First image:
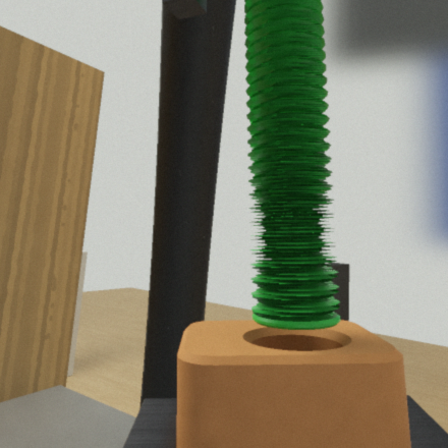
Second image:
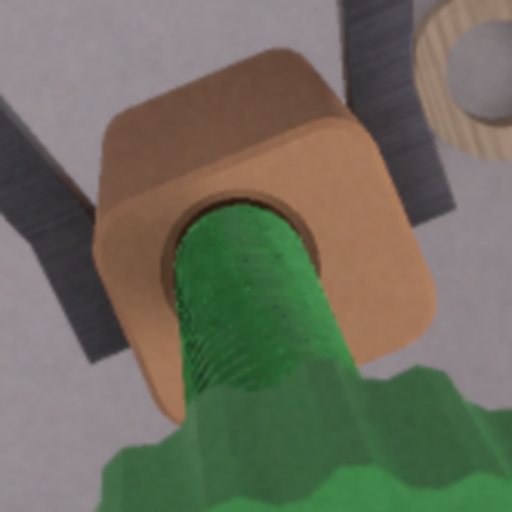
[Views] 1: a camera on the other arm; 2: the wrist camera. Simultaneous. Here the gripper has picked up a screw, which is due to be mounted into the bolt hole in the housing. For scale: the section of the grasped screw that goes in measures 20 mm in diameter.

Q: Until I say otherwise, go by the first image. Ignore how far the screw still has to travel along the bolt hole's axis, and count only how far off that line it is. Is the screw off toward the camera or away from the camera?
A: toward the camera
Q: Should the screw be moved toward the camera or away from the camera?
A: away from the camera
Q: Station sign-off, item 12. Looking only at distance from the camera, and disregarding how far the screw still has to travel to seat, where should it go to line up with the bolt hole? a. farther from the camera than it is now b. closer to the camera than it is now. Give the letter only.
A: a
